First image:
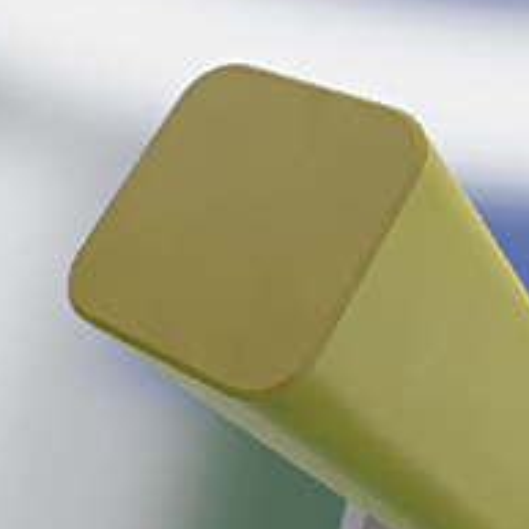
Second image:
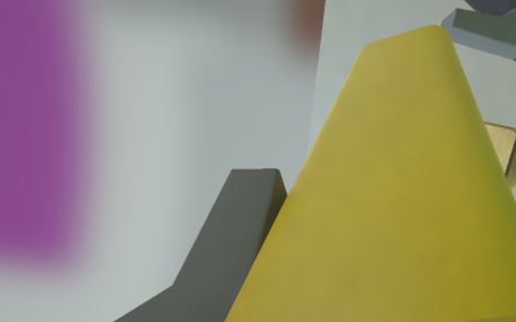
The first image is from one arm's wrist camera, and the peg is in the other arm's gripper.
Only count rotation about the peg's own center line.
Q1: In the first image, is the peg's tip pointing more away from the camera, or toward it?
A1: toward
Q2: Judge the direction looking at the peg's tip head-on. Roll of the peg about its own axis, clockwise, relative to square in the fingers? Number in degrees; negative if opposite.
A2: 14
